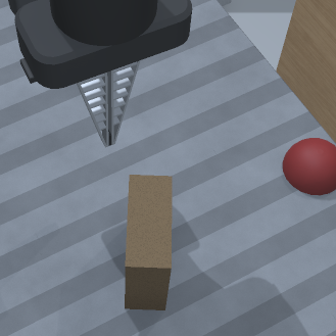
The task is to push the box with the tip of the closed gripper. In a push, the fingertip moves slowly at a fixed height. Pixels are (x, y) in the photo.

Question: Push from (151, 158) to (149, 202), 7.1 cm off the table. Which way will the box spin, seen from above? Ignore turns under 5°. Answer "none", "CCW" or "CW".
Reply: none
